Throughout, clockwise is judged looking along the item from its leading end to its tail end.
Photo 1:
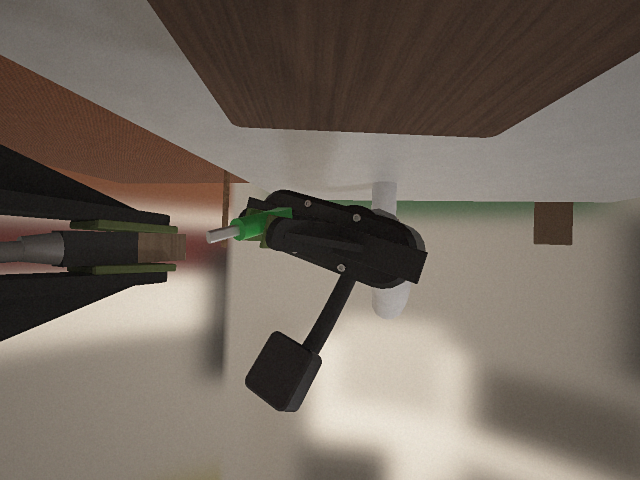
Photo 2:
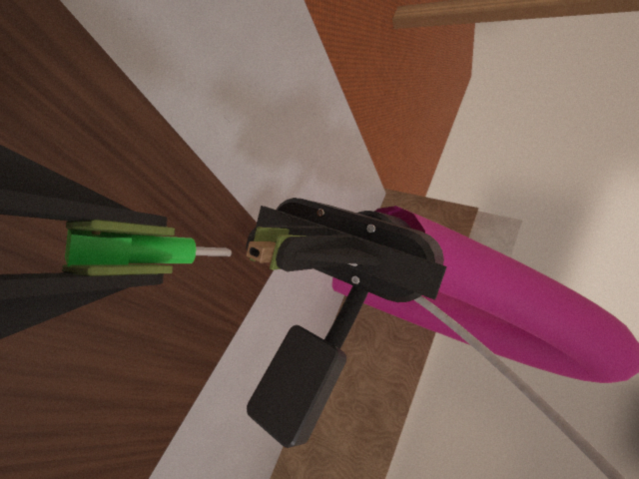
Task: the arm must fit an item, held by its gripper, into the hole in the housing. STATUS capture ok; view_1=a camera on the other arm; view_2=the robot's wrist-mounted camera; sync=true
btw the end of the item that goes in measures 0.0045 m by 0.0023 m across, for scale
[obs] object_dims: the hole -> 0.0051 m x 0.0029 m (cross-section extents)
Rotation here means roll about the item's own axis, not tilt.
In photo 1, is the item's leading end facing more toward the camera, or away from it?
Toward
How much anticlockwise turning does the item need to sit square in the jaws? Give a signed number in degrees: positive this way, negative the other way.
-14
